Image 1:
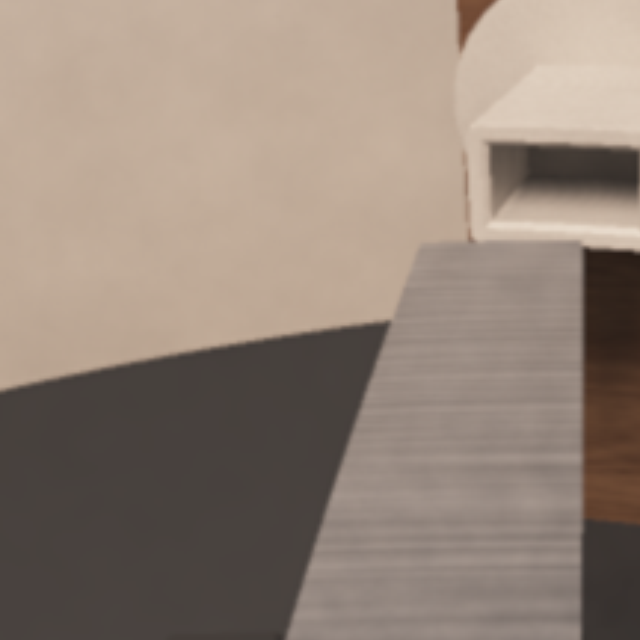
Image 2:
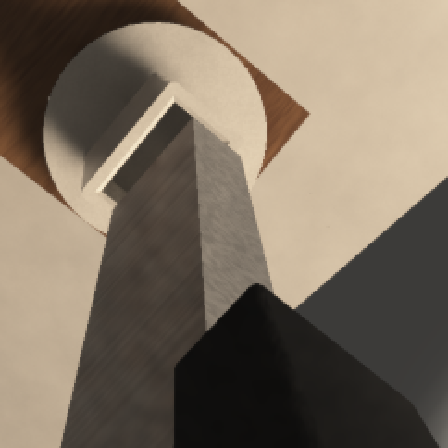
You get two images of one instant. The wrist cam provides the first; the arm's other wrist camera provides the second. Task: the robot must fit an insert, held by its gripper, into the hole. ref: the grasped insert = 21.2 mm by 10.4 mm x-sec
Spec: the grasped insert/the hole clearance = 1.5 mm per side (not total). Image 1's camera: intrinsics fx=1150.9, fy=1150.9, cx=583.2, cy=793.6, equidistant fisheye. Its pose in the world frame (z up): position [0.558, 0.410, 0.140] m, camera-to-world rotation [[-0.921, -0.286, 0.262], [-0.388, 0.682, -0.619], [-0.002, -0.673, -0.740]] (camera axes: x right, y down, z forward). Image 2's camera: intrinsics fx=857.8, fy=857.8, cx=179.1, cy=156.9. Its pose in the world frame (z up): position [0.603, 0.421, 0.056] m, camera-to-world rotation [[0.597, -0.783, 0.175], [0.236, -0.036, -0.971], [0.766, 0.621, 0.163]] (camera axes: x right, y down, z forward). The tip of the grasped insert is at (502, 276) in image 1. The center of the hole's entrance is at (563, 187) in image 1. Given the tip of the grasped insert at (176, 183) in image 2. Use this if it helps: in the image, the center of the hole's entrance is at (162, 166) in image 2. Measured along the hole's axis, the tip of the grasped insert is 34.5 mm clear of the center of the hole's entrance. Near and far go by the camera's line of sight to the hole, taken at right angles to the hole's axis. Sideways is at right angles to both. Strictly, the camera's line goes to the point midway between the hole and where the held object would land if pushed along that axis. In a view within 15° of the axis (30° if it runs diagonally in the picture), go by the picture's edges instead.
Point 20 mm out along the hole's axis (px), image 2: (171, 182)
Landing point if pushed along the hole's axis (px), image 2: (160, 155)
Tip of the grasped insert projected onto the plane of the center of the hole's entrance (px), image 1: (554, 198)
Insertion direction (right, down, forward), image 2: [-0.10, -0.14, 0.99]

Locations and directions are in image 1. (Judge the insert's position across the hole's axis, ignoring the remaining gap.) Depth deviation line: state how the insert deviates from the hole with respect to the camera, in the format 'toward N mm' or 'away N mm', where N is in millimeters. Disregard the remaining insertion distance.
away 2.4 mm

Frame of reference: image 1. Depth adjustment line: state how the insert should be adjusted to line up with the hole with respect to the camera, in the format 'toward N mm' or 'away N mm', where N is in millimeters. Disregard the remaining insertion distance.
toward 2.4 mm

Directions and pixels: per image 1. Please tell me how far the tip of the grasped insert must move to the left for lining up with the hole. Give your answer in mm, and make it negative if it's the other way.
-0.2

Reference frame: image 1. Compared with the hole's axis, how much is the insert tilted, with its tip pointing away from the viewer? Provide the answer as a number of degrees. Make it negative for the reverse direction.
6.4

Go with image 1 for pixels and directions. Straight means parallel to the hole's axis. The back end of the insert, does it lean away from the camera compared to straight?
No
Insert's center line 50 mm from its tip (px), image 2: (174, 320)
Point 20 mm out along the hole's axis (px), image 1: (536, 228)
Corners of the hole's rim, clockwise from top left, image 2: (174, 101), (223, 142), (150, 230), (101, 191)

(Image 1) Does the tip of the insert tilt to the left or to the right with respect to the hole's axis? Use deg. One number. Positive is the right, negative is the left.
-8.1

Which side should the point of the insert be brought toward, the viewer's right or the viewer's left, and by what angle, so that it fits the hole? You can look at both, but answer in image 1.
The viewer's right, 8.1°

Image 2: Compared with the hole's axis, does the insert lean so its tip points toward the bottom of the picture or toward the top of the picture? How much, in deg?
Up, 8.6 degrees

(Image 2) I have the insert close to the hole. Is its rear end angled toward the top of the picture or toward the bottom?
Bottom
